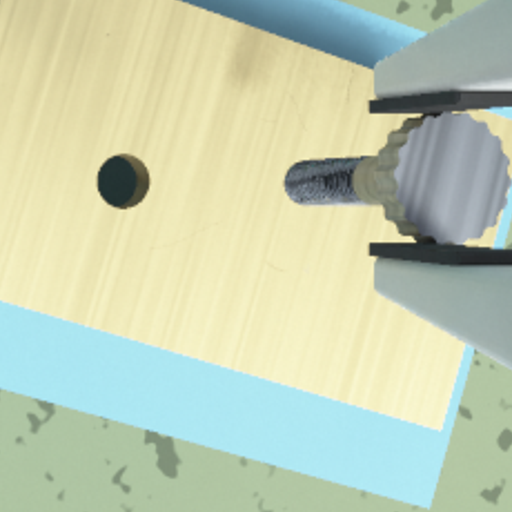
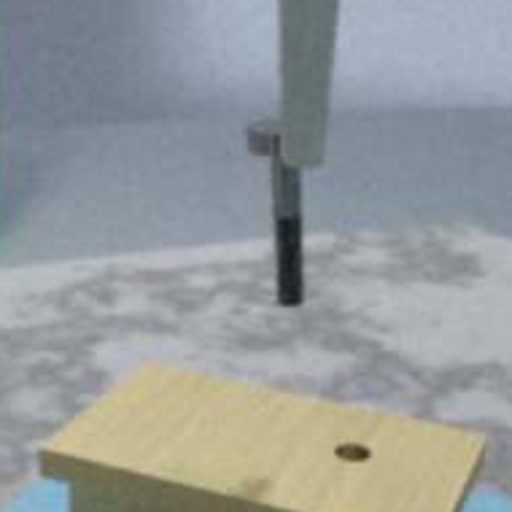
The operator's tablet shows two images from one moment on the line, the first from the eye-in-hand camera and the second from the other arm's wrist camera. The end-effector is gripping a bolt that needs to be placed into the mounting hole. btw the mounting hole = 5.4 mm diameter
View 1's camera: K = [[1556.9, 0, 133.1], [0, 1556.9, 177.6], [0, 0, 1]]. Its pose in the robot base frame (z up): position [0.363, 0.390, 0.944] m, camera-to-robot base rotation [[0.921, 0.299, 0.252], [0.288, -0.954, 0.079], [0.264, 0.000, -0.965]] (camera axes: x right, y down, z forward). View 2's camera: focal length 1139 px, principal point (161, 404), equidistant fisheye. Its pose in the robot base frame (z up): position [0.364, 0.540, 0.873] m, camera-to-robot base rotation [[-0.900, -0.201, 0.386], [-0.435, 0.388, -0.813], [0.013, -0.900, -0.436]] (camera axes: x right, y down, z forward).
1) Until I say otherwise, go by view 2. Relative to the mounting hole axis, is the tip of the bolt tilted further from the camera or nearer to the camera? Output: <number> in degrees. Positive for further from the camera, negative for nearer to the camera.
+1.1
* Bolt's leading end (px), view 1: (303, 183)
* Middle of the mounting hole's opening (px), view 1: (123, 181)
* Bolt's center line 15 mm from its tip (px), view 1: (390, 180)
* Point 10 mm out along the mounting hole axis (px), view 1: (151, 181)
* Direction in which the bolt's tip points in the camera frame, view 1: [-0.34, 0.02, 0.94]
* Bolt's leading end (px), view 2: (289, 303)
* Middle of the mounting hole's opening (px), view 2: (352, 452)
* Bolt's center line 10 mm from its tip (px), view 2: (287, 231)
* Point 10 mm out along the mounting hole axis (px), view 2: (359, 388)
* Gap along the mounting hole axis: 21.6 mm
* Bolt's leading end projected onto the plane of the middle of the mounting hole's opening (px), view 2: (280, 446)
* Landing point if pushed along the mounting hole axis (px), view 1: (223, 182)
